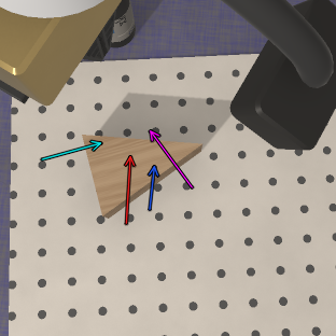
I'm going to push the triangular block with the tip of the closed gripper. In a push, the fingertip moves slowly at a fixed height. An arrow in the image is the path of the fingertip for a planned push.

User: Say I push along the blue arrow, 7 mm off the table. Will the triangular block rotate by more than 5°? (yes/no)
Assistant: yes
